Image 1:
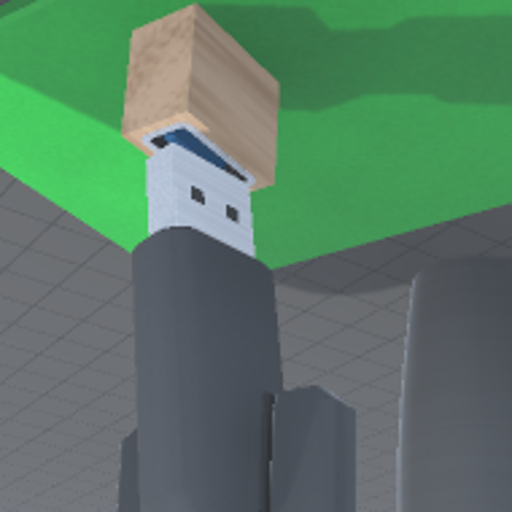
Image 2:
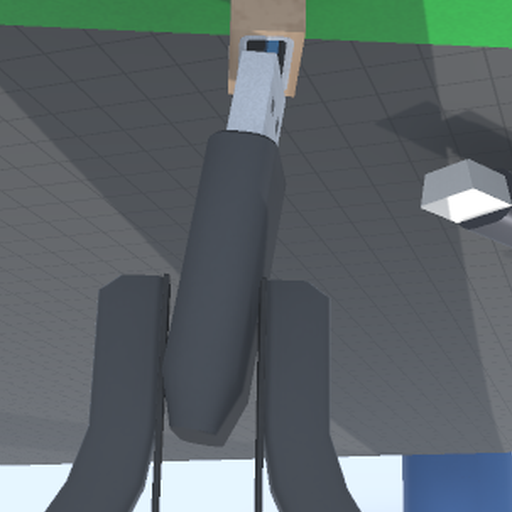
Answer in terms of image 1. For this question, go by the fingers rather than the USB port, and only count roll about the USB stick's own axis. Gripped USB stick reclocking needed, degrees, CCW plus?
-9.7°

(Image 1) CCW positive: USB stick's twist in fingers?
+9.7°

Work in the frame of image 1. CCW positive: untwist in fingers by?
-9.7°

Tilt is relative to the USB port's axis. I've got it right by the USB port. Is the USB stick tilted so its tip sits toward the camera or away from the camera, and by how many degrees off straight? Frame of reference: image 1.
Tip away from the camera, 5.3°

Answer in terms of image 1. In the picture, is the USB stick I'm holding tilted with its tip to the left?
Yes

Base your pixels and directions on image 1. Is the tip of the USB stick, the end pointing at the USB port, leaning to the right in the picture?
No

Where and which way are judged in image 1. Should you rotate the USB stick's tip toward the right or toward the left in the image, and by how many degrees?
Toward the right, 6.4°

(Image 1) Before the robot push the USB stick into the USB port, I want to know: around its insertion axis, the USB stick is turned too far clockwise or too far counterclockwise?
Too far counterclockwise
